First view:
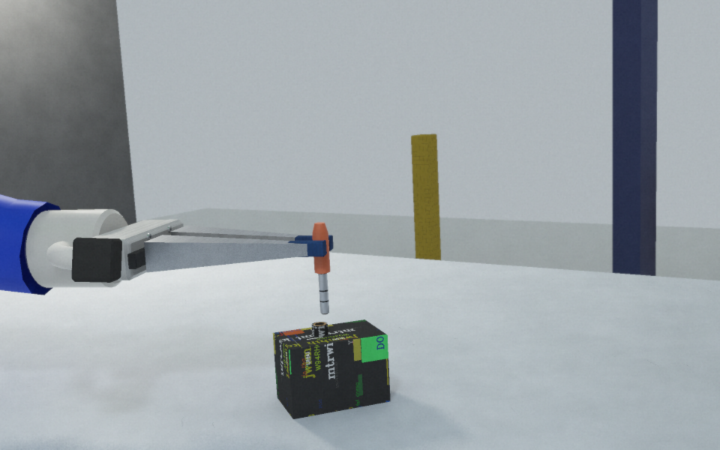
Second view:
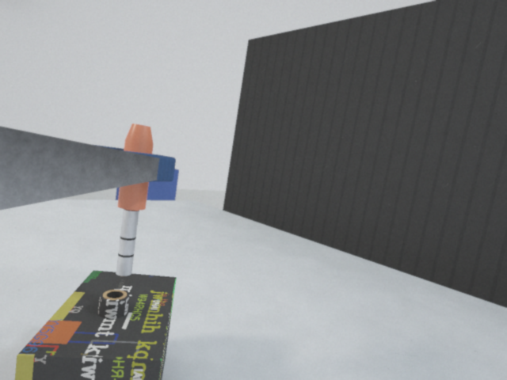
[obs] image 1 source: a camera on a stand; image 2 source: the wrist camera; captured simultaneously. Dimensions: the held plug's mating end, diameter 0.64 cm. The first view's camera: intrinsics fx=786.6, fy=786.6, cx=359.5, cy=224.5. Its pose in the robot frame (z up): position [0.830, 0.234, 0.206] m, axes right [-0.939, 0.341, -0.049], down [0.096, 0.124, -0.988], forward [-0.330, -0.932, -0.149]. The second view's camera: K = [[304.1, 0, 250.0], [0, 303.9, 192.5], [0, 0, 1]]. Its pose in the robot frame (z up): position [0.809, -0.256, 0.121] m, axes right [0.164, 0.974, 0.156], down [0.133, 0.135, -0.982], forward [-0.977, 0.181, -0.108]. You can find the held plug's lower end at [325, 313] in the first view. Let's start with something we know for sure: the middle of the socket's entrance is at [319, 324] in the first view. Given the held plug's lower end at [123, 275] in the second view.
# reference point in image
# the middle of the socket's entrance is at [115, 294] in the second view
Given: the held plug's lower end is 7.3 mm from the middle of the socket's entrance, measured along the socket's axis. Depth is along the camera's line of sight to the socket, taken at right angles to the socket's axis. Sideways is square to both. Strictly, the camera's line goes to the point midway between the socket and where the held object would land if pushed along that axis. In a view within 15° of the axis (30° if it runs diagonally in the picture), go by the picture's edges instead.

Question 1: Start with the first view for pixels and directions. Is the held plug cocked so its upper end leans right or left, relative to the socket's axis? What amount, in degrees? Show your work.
Tip at [325, 313]
50 mm back along its center line: [320, 243]
If it were straight, that would be at [321, 243]
The difference has a component of 0.2 px left
At about 1.45 px/mm, that's 0.2 / 1.45 = 0.1 mm
Its upper end leans asin(0.1 / 50) = 0° that way
So: 0°
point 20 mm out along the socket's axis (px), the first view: [318, 296]
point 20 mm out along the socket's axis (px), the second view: [120, 249]
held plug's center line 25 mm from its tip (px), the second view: [130, 218]
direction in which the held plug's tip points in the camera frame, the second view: [-0.16, 0.98, 0.11]
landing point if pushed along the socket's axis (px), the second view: [121, 291]
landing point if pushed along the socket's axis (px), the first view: [325, 323]
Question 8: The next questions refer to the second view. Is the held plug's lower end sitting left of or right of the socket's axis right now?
right
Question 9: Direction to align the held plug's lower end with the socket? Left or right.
left
